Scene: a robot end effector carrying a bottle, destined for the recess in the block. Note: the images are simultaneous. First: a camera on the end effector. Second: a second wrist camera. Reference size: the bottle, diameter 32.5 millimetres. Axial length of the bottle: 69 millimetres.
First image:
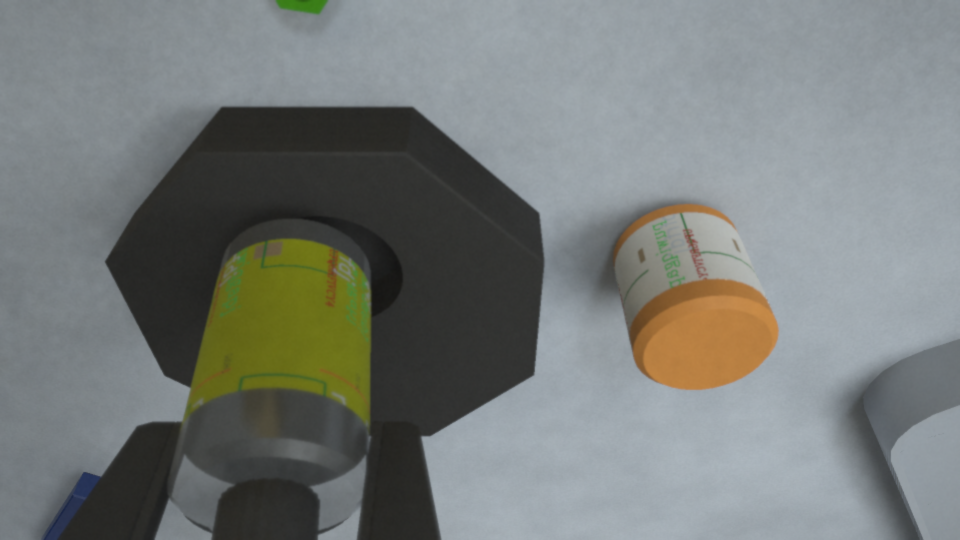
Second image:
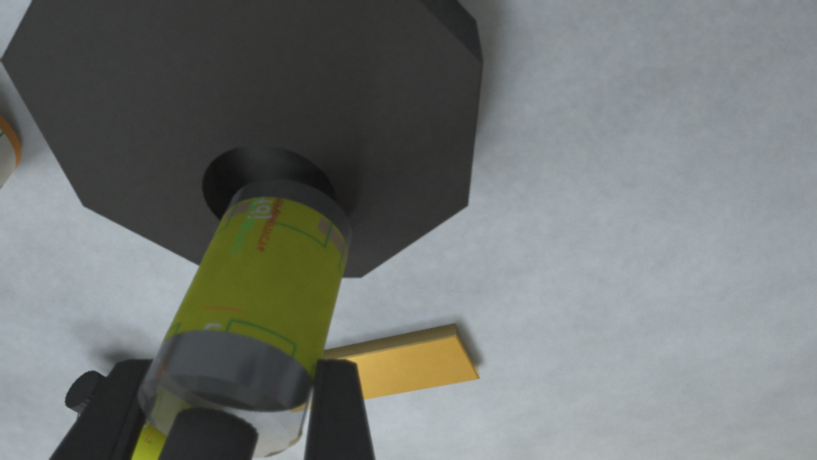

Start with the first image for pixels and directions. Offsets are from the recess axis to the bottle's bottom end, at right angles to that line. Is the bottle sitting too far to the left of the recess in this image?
Yes

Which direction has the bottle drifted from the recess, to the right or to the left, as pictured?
It has drifted to the left.
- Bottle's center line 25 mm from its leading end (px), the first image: [288, 353]
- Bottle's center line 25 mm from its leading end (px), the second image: [265, 295]
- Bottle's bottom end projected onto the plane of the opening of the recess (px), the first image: [301, 258]
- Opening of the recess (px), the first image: [329, 273]
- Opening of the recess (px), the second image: [270, 198]
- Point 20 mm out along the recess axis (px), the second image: [256, 255]

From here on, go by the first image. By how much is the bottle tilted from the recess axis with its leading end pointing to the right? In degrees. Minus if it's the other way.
-6.2

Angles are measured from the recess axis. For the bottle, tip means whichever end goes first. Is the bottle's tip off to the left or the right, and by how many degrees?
The left, 6.2°
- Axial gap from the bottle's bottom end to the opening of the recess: 4 mm
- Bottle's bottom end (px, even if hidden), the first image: [298, 268]

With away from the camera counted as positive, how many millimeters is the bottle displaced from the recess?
-3 mm

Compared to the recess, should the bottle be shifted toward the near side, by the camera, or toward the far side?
Toward the far side, 3 mm.
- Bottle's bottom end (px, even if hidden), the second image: [292, 220]
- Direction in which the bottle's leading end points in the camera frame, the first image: [-0.11, -0.68, 0.72]
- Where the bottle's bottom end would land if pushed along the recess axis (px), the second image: [294, 211]
